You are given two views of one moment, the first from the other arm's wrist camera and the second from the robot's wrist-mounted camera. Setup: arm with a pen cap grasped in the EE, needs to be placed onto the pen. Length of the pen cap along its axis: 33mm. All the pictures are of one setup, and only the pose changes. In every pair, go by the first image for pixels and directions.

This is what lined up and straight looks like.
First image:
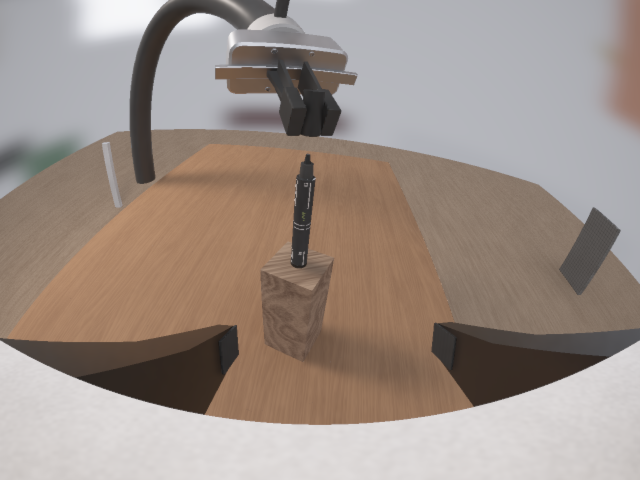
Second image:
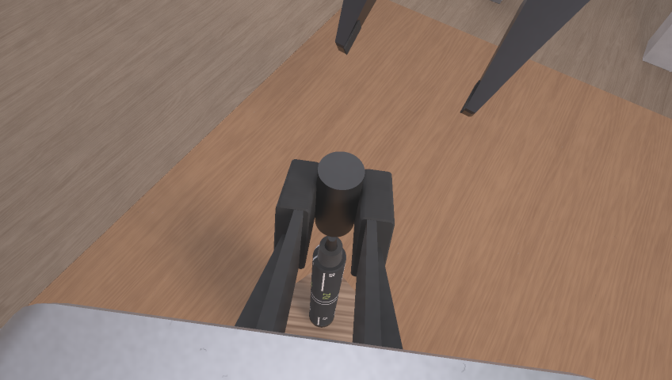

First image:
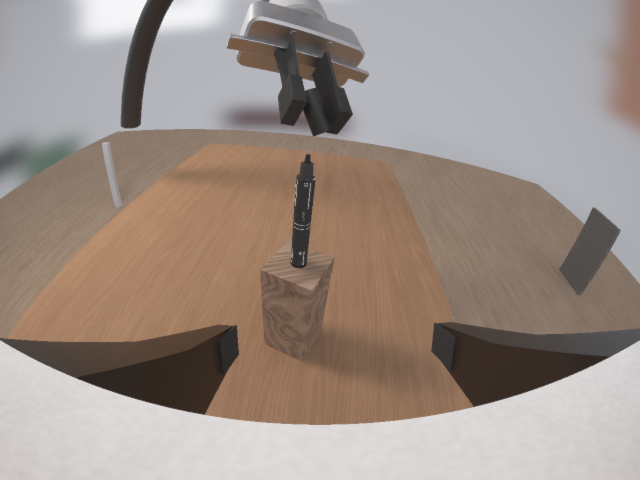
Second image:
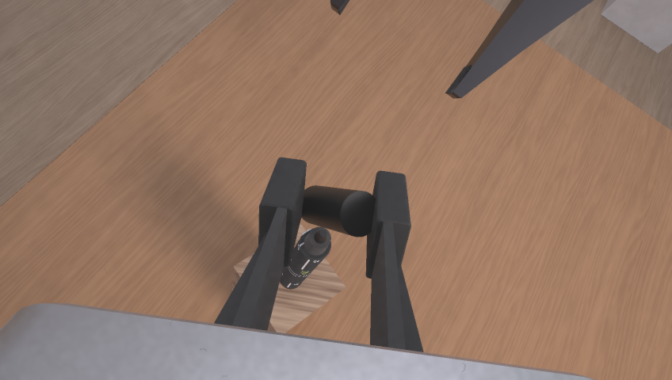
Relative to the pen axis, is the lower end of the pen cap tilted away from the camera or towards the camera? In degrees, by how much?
towards, 11°
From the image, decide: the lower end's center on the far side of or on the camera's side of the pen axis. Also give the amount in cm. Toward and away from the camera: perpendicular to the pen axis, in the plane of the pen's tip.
camera's side, 0.2 cm
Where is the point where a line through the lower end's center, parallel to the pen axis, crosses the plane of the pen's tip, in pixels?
(320, 156)
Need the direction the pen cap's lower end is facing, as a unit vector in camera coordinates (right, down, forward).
[0.35, 0.86, 0.38]

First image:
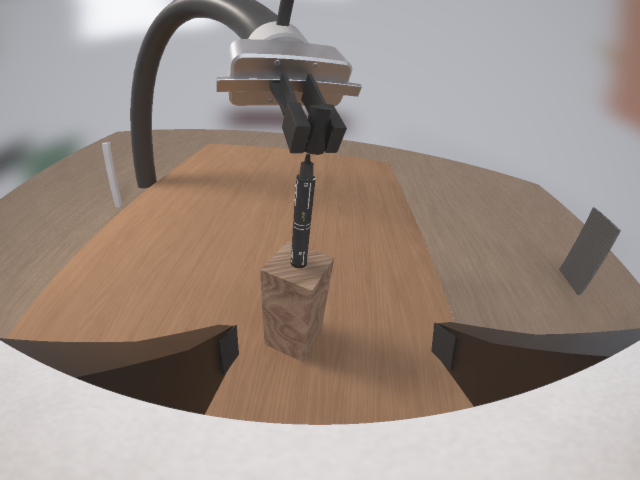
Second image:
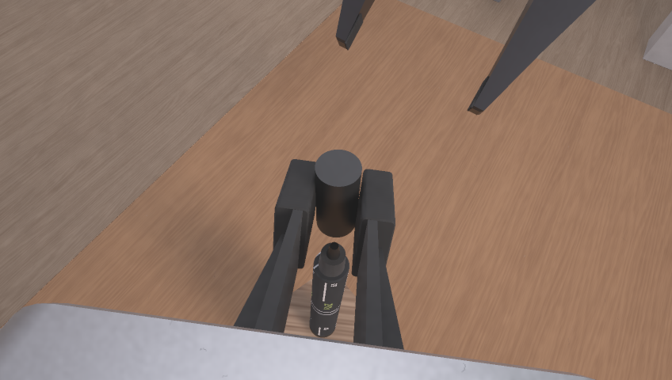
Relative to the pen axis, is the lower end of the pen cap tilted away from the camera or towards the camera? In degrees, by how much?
away, 1°
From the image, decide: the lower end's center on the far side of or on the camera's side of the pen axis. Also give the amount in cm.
camera's side, 0.7 cm
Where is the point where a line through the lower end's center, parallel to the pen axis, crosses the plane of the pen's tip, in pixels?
(312, 157)
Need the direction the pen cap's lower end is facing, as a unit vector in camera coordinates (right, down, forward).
[-0.16, 0.80, 0.58]

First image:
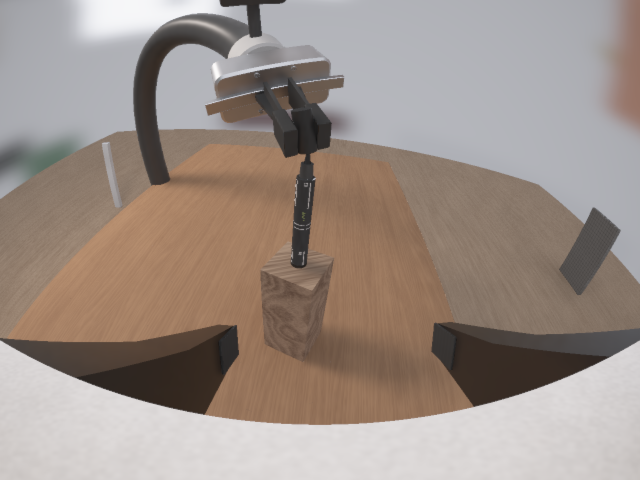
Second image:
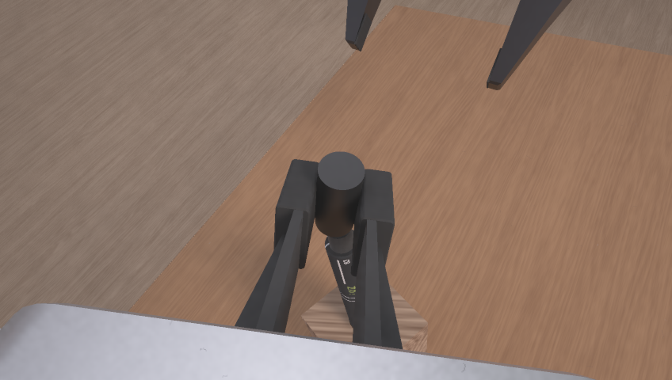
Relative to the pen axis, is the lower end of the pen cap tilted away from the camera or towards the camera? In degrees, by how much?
away, 2°
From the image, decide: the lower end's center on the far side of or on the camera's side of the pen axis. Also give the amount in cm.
far side, 0.2 cm
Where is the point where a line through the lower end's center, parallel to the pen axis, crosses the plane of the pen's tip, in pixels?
(307, 153)
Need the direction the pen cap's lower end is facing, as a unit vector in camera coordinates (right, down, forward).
[0.12, 0.80, 0.59]
